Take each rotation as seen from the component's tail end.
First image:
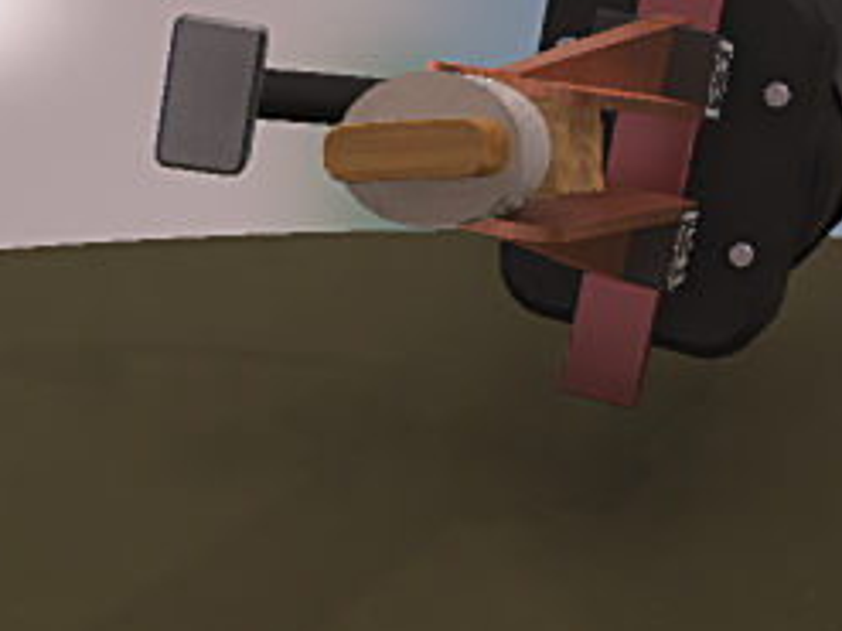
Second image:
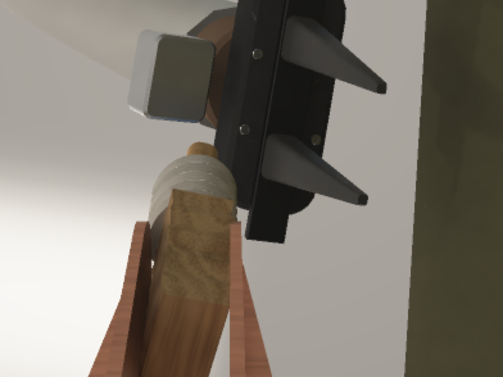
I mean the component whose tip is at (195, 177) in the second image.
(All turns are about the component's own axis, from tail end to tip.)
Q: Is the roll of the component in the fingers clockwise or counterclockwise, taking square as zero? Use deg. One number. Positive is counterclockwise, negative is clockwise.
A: -13
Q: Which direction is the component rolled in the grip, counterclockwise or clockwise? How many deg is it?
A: 13° clockwise
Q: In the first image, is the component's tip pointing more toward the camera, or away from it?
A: Toward
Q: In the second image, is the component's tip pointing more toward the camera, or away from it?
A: Away
